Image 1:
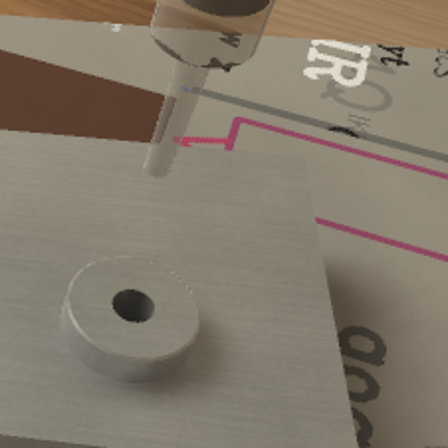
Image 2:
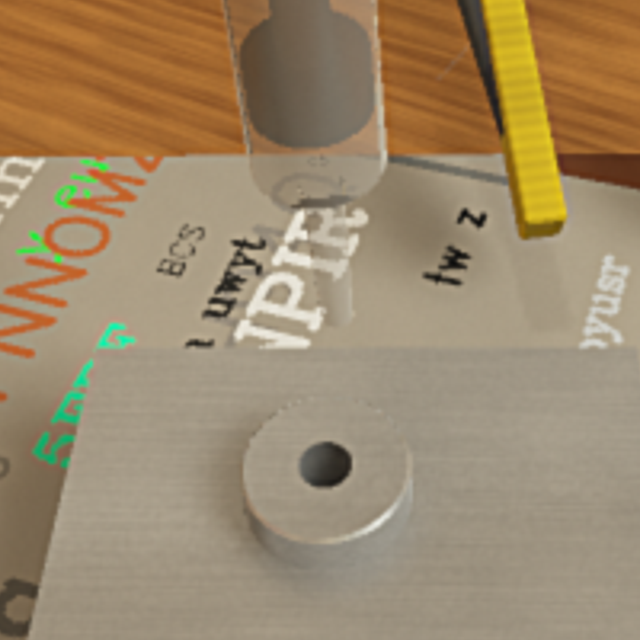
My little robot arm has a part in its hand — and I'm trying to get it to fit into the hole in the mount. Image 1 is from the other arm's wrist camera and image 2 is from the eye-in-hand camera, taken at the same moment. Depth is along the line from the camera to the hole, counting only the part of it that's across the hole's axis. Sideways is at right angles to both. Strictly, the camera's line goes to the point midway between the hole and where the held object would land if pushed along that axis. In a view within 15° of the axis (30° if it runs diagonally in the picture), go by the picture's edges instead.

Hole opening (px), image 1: [133, 305]
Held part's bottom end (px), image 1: [156, 169]
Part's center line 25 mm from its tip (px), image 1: [211, 14]
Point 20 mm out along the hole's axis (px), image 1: [166, 217]
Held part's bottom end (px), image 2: [336, 314]
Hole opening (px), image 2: [325, 464]
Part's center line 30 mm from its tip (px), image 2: [310, 92]
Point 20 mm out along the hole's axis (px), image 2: [313, 352]
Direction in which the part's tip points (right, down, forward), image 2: [0.05, 0.73, 0.68]
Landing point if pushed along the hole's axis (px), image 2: [350, 475]
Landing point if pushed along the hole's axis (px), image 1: [112, 296]
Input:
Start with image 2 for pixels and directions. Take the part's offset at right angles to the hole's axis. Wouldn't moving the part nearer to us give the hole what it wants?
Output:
No
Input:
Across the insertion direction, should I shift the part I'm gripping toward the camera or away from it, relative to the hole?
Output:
I should shift it away from the camera.
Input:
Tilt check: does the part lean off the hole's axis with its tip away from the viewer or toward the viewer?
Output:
Away
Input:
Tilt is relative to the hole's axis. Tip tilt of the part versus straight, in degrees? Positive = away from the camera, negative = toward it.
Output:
+2°
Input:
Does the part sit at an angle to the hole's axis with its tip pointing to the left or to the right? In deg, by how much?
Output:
Right, 1°
